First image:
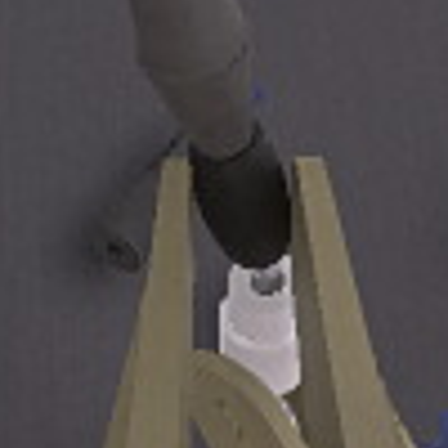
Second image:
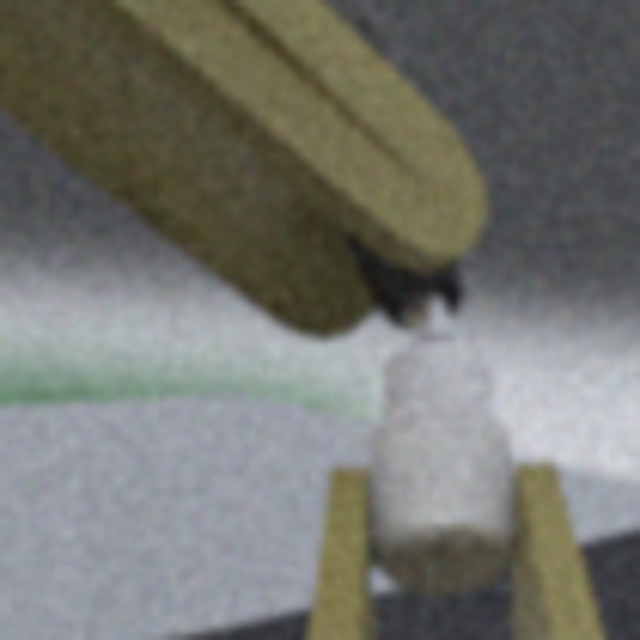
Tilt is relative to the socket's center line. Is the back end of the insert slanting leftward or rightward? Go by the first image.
It slants leftward.
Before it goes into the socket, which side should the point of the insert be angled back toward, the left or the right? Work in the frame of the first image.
It should be angled back toward the left.
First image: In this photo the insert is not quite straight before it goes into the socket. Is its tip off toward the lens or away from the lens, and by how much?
Away from the lens, 6.6°
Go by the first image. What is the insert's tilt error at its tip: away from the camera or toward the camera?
The tip is off by 6.6° away from the camera.
